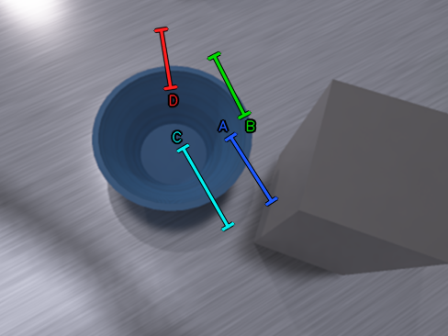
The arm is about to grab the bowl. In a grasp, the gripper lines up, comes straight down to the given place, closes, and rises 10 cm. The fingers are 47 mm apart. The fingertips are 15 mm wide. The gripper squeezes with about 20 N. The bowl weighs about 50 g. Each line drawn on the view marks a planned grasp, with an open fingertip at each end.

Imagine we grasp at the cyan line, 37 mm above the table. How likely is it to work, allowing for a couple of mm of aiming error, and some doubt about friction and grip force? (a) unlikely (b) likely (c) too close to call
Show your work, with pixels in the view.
Open fingertips: [183, 148] and [227, 226]
Way in: clear.
Between the pads: nothing. They close 3 mm short of it.
Answer: a
